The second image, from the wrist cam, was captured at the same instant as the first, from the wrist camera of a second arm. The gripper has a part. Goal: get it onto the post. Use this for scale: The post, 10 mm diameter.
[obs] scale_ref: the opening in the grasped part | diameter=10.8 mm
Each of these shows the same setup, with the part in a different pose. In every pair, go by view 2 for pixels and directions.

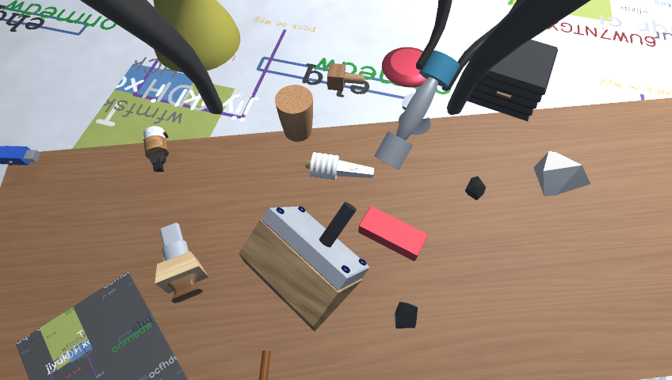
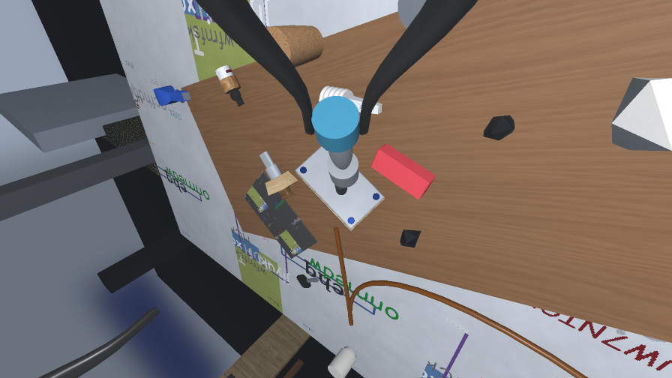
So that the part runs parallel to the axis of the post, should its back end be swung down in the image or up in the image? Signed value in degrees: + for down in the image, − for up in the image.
7
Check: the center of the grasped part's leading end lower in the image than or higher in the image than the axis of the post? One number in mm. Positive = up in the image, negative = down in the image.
-1.3
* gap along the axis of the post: 38.1 mm

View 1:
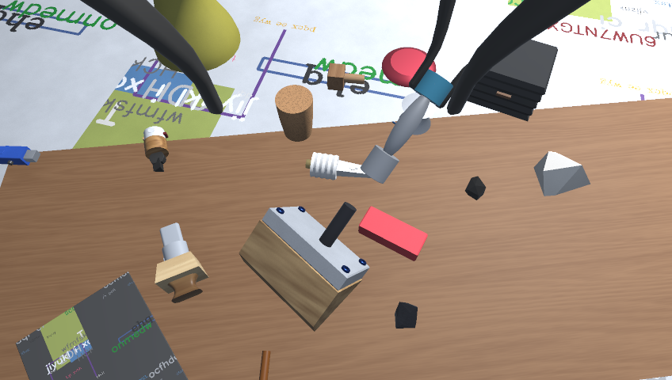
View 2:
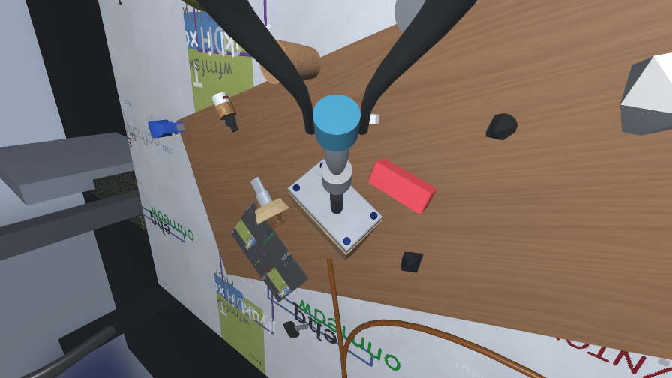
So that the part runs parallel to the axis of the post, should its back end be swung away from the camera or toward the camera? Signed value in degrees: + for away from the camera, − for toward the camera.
0
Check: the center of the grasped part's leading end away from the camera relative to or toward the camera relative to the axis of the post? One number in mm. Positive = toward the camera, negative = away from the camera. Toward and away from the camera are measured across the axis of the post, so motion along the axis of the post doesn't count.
0.0
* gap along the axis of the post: 25.6 mm

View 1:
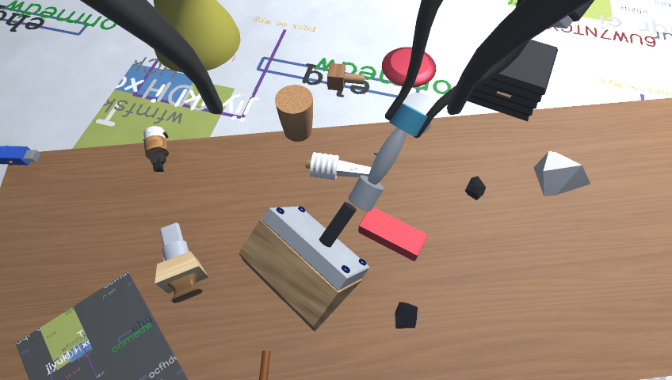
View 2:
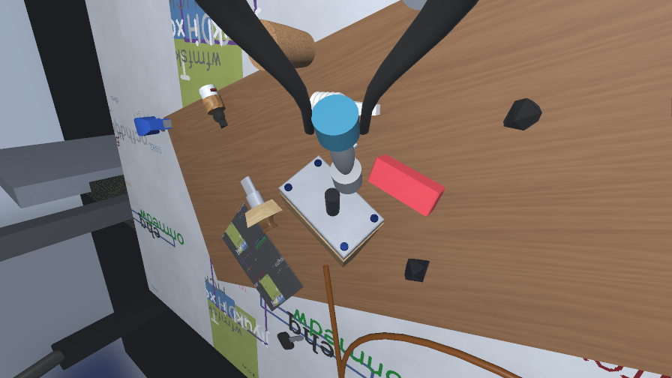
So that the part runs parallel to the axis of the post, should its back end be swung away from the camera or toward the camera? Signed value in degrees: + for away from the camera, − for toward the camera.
1
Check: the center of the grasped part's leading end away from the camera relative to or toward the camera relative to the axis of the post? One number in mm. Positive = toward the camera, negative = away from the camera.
-9.3
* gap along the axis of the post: 1.8 mm

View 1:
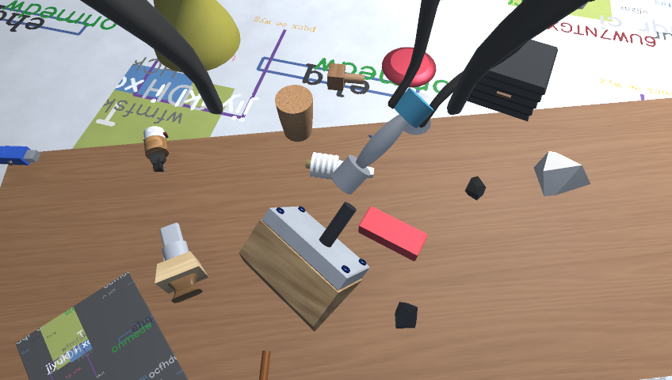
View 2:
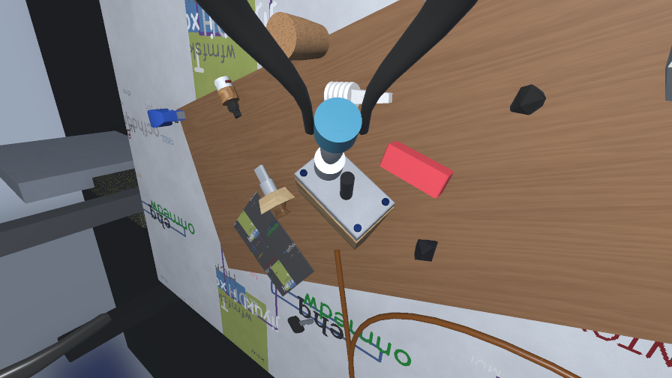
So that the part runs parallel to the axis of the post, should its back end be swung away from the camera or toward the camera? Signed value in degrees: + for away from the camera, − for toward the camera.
10
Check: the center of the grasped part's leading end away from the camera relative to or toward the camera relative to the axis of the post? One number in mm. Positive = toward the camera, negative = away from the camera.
-3.6
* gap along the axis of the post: 9.8 mm

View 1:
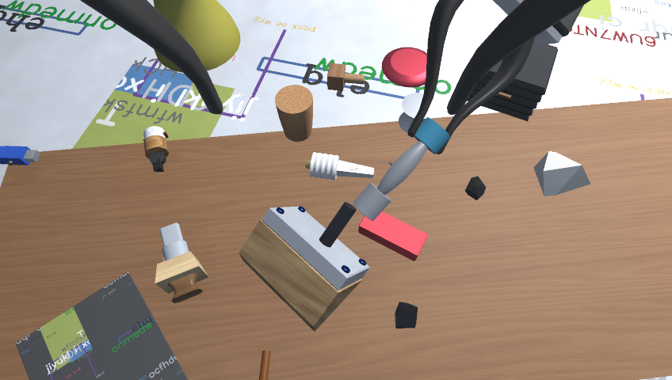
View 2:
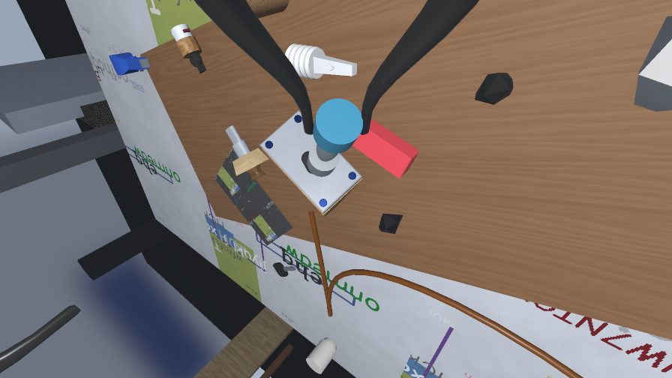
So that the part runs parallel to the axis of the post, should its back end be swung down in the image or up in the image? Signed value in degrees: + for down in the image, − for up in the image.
2
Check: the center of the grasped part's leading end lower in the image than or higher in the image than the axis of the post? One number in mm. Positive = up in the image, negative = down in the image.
-3.5
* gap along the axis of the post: 1.6 mm

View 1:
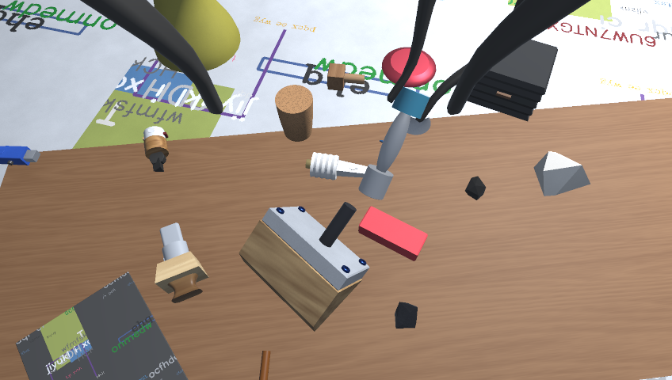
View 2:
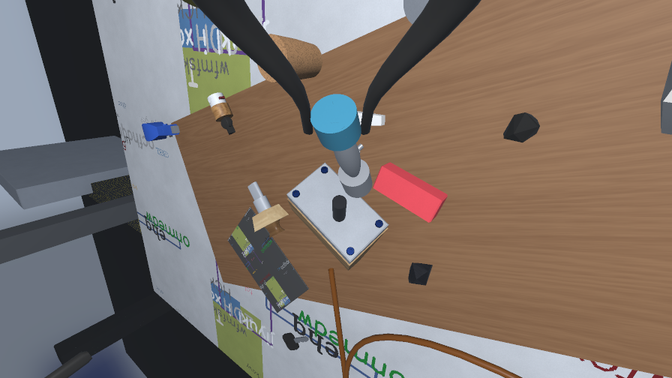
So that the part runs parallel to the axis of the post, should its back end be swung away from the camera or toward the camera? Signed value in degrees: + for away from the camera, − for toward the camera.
-1
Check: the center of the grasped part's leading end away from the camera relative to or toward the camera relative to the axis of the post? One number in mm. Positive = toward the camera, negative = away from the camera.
-8.7
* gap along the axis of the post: 12.6 mm
